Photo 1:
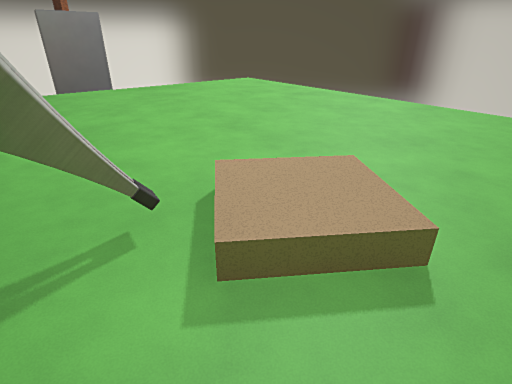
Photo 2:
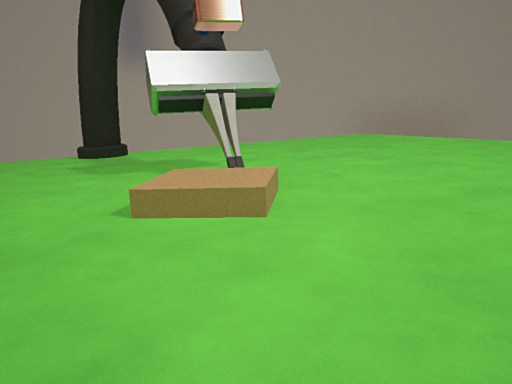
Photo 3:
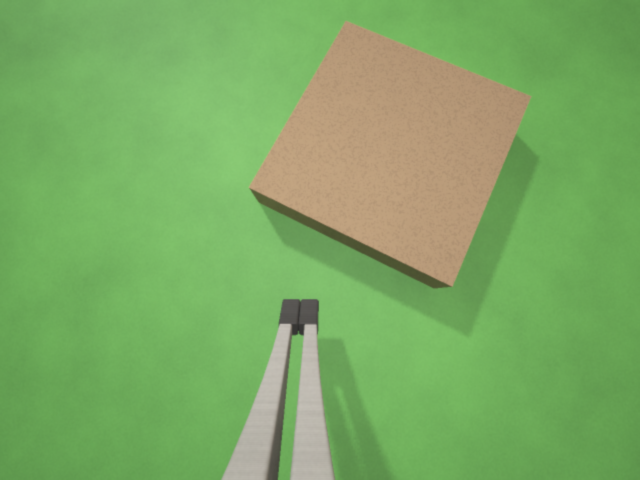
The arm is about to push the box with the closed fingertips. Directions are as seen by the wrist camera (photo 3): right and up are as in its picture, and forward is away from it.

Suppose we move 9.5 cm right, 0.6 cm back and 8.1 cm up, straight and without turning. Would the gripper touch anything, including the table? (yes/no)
yes
